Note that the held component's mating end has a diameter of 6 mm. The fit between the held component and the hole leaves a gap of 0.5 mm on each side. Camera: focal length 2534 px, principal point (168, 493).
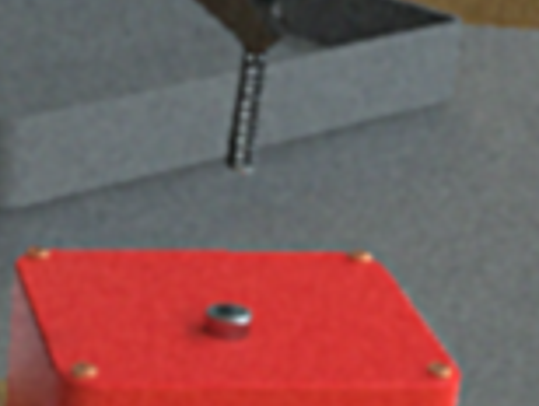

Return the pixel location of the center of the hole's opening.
(228, 310)
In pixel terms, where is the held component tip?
(238, 167)
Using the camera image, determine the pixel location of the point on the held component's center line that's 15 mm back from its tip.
(250, 96)
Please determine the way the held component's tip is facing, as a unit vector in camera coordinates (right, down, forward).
[-0.15, 0.88, 0.44]
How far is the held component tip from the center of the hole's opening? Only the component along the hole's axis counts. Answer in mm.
29.9 mm
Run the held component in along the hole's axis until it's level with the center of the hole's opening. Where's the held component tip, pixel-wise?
(224, 305)
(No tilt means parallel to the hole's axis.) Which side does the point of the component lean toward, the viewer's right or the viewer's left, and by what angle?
The viewer's left, 4°
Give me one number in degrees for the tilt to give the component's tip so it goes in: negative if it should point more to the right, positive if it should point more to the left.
-4°
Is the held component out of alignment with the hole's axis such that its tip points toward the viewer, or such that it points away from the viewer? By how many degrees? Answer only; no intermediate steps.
0 deg
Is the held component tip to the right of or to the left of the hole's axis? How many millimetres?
left, 1.0 mm
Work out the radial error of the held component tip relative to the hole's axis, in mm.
2.7 mm
